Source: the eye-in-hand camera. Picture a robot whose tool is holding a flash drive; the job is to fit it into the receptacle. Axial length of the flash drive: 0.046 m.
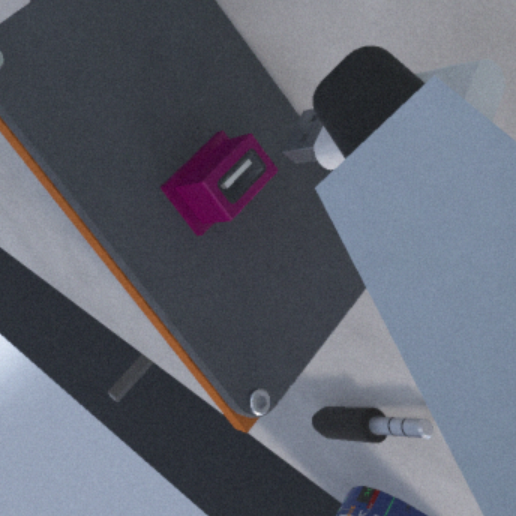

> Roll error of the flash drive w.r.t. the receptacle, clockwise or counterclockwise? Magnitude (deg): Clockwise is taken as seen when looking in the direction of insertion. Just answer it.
Counterclockwise, 15 degrees

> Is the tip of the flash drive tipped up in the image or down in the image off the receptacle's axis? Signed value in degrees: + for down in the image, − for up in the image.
-3

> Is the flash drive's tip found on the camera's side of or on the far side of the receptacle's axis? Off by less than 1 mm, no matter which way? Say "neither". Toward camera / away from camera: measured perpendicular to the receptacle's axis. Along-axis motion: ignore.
Far side

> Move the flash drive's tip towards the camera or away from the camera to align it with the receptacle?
Towards

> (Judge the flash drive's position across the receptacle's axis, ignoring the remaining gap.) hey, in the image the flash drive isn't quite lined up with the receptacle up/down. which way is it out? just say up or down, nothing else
up

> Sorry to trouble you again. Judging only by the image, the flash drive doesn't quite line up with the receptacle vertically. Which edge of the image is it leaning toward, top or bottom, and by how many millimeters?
Top, 5.9 mm
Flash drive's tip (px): (299,136)
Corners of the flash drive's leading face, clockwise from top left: (303,109), (316,122), (295,164), (281,152)
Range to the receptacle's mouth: 17.8 cm
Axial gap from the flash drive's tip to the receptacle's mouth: 15.2 mm
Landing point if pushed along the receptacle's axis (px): (259,146)
